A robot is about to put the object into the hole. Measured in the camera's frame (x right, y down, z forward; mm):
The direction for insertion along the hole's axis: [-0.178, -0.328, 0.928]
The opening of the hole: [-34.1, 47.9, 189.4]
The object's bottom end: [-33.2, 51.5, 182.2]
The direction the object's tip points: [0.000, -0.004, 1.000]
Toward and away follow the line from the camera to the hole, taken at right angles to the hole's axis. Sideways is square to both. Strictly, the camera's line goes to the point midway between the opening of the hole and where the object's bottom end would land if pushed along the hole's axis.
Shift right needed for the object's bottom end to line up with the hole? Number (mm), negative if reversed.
0

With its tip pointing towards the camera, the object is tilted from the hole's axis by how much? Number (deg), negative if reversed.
-19

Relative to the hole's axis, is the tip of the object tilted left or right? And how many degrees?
right, 11°

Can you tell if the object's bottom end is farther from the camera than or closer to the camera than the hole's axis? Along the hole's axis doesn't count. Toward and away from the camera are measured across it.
farther
